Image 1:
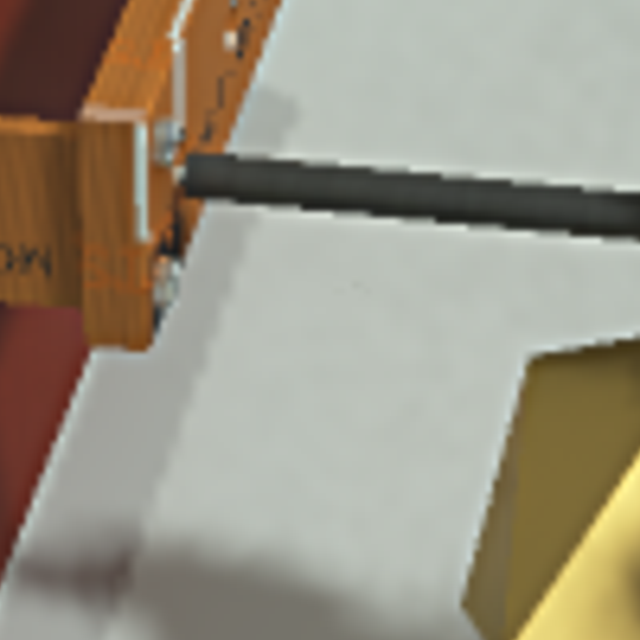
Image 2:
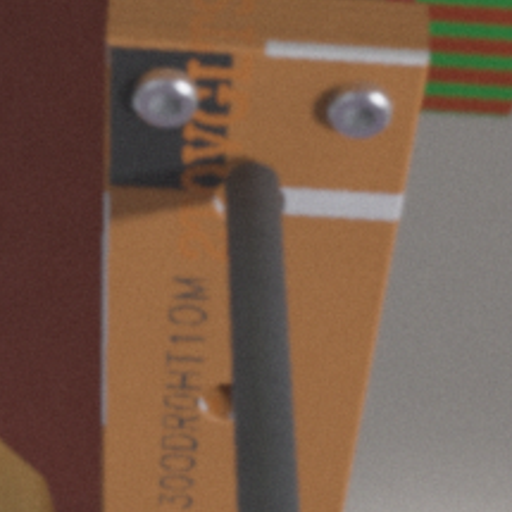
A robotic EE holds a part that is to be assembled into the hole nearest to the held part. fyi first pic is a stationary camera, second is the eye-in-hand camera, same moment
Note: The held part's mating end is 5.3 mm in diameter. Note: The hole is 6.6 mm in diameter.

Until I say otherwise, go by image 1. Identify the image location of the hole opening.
[181, 156]
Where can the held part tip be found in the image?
[187, 174]
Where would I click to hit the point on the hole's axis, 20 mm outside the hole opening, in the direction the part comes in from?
[360, 171]
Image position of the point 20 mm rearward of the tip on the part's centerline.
[363, 191]
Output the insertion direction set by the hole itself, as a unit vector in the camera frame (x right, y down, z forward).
[-0.98, -0.07, 0.19]
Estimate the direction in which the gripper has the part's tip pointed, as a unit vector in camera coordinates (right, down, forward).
[-0.95, -0.06, 0.30]
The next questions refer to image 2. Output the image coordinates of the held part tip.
[252, 184]
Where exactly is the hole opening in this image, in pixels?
[249, 202]
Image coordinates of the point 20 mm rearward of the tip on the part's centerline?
[259, 335]
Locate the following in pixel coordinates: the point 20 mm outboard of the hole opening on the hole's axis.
[244, 365]
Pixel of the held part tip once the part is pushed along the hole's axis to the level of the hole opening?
[252, 172]
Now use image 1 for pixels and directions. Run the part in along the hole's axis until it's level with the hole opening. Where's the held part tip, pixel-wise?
[174, 173]
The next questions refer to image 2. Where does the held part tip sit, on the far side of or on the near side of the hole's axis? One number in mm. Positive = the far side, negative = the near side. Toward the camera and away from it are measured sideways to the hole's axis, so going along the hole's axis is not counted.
-3.9
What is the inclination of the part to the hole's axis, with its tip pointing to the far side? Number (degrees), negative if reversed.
6
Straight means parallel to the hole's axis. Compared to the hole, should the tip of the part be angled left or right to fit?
Right.
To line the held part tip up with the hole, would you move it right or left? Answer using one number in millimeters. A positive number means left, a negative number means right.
0.2
